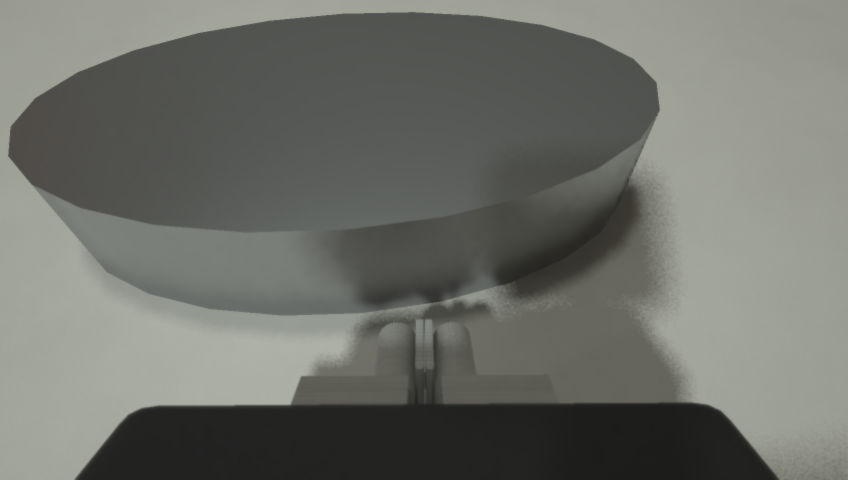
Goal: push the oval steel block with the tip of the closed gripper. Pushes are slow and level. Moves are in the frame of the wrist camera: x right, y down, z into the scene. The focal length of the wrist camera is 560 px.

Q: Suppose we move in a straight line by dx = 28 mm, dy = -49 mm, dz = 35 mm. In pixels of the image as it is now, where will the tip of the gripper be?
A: (524, 162)

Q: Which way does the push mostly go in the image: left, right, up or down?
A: up

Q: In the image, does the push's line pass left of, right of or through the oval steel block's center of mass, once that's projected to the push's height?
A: Right of it

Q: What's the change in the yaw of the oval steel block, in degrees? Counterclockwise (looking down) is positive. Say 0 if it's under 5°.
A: 22

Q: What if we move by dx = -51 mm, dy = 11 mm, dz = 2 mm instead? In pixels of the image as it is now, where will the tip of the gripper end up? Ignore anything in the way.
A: (196, 412)
